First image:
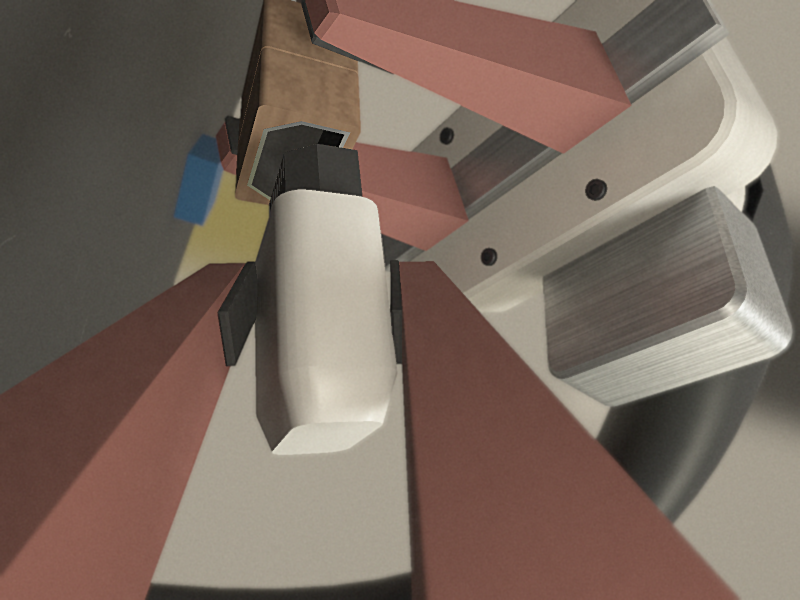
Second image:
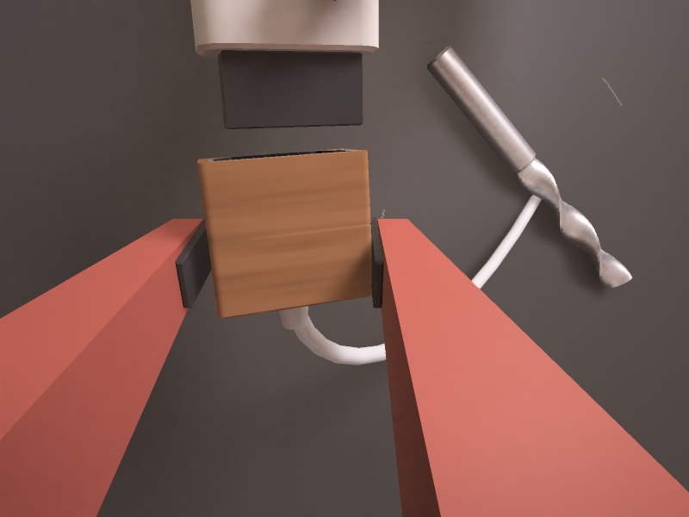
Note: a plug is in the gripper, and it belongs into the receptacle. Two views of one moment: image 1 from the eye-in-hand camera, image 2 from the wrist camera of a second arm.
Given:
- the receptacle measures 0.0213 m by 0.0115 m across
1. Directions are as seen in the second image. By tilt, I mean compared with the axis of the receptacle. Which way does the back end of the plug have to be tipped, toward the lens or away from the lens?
Away from the lens
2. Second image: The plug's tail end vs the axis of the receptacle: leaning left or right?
right
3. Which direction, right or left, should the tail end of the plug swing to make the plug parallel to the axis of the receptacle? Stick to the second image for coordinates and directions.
left
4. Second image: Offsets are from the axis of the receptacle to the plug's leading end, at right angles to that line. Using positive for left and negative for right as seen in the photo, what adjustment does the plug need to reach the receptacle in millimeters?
+2 mm
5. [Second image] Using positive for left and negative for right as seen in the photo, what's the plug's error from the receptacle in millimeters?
-2 mm
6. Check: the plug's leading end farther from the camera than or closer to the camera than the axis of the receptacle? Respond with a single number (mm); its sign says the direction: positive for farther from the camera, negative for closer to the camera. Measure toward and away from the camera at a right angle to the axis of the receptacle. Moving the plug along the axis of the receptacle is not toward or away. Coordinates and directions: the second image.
-2
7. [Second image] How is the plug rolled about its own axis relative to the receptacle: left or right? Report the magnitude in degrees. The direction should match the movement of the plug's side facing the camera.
right, 2 degrees
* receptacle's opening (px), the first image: (293, 166)
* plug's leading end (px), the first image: (308, 183)
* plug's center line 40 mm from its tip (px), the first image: (323, 423)
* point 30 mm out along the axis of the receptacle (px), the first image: (290, 330)
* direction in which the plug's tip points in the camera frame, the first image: [-0.12, -0.91, 0.41]
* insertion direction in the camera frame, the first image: [-0.06, -0.91, 0.40]
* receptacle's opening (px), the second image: (279, 155)
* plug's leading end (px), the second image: (290, 126)
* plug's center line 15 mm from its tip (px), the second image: (285, 22)
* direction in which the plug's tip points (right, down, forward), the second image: [0.02, 0.96, 0.29]
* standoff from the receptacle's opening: 4 mm
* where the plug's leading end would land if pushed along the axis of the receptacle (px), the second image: (293, 154)
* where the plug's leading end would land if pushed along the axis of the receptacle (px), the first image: (308, 162)
